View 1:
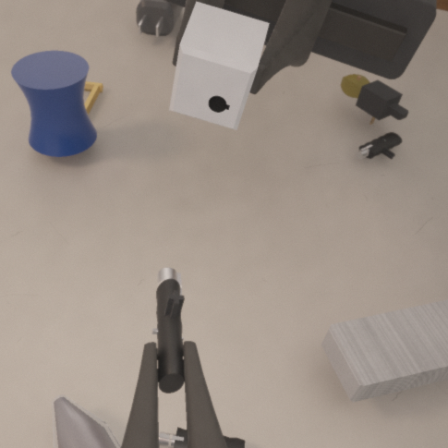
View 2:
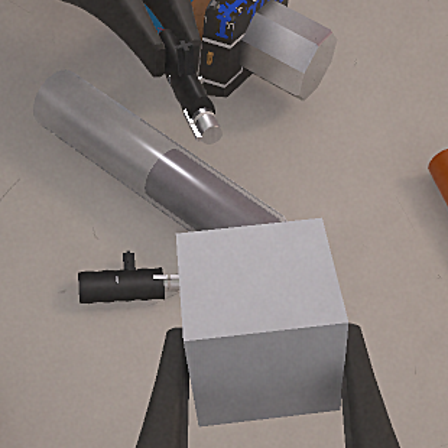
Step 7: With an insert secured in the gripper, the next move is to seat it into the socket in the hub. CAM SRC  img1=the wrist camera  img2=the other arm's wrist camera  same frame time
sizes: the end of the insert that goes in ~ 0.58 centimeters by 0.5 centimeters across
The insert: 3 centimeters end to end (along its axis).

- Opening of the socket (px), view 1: (217, 104)
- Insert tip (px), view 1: (167, 273)
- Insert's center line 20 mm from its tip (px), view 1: (169, 342)
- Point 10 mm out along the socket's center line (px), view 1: (210, 128)
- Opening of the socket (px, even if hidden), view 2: (233, 282)
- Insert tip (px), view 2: (211, 135)
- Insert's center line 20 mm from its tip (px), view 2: (181, 76)
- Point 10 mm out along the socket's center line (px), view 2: (227, 237)
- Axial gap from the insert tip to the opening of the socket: 5.11 cm
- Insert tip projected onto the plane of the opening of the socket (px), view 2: (236, 324)
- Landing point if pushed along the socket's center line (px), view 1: (209, 133)
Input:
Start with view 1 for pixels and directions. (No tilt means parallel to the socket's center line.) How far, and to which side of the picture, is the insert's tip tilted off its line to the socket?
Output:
15° to the left
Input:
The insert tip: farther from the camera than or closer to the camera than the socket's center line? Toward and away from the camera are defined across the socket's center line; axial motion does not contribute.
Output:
Farther
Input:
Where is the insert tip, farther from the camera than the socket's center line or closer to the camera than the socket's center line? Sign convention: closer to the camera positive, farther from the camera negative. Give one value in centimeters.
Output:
-1.03
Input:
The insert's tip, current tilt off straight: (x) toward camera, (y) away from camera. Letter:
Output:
y
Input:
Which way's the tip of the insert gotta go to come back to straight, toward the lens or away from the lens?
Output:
Toward
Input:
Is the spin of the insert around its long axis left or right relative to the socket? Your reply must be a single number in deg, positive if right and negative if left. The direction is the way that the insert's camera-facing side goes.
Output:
-1
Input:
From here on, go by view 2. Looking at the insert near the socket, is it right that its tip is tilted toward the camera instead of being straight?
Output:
No
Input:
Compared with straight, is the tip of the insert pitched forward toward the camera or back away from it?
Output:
The tip is pitched back away from the camera.
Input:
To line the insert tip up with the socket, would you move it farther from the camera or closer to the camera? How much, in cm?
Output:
1.03 cm closer
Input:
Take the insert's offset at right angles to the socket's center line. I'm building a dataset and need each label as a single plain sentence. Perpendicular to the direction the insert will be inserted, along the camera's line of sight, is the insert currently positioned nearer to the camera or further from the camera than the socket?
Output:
It is positioned further from the camera.
